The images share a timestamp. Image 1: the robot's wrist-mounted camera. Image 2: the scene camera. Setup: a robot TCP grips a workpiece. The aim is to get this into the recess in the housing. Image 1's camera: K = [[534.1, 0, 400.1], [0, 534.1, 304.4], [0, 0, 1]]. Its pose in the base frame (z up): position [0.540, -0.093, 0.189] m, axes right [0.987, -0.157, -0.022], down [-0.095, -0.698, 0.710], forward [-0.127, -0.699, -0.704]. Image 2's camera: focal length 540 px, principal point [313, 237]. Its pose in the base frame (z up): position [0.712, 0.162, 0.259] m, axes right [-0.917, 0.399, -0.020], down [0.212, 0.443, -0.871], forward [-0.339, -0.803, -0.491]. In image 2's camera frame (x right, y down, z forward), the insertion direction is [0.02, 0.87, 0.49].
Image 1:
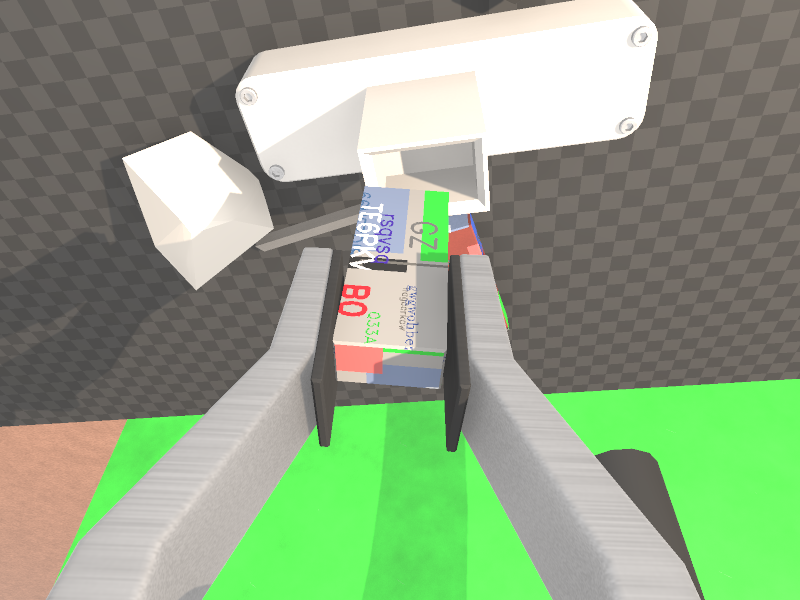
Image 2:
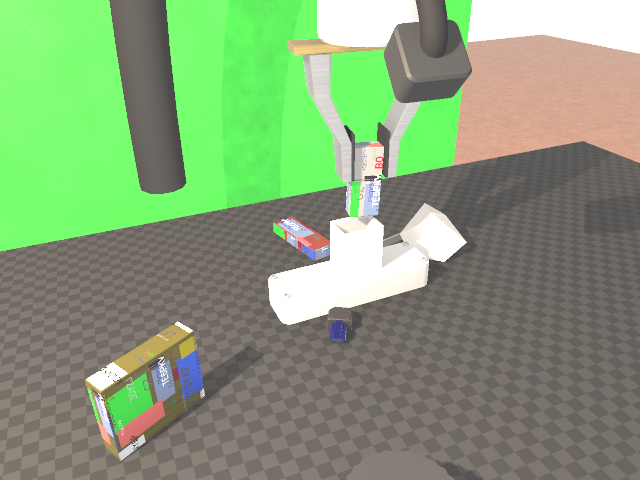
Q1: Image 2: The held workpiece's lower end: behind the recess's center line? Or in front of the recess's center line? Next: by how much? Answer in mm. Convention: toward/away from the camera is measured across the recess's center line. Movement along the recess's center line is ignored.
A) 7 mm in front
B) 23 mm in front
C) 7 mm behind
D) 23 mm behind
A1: C
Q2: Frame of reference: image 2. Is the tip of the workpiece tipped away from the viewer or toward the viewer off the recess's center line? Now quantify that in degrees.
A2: 1.2 degrees toward
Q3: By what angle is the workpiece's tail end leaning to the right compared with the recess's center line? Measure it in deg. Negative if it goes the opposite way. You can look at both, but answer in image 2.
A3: 2.5
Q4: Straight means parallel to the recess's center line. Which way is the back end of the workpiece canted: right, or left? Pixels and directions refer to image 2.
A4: It's canted right.
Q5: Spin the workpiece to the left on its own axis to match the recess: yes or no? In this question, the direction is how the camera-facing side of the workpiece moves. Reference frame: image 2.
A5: no
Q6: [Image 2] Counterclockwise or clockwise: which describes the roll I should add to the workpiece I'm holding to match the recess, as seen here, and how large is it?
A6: Counterclockwise, 11.3°.
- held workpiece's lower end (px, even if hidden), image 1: [405, 208]
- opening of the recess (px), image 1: [426, 181]
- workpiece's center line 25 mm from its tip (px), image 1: [399, 266]
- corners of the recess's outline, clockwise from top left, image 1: [371, 158], [474, 145], [478, 203], [383, 214]
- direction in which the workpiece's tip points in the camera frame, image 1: [0.07, -0.71, 0.70]
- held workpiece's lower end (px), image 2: [361, 212]
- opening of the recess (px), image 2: [356, 223]
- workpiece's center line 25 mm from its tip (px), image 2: [363, 184]
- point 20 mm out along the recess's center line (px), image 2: [357, 200]
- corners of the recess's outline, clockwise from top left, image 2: [335, 222], [366, 215], [378, 224], [345, 232]
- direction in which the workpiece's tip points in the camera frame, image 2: [-0.03, 0.88, 0.48]
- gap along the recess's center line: 6 mm
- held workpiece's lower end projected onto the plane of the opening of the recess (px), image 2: [361, 219]
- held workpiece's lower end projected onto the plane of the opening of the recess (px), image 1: [406, 195]
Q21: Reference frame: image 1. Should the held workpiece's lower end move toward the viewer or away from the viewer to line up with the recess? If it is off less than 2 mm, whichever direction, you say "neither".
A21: toward
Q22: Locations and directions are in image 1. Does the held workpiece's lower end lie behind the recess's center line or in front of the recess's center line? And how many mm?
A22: 5 mm behind
